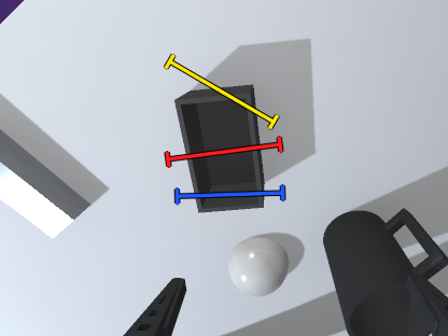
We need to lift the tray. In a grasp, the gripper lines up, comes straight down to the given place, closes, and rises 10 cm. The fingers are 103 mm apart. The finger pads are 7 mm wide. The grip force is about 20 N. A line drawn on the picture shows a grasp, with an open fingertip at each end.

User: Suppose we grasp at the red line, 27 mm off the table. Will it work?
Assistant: Yes.
